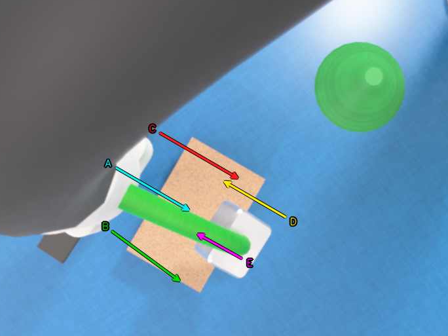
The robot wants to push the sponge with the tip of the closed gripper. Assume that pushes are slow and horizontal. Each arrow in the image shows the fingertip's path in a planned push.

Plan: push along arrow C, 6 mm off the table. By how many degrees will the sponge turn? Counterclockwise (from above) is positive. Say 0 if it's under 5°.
-37

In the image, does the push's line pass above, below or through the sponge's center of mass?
Above it

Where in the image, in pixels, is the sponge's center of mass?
[196, 214]

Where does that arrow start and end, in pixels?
From [160, 133] to [237, 177]
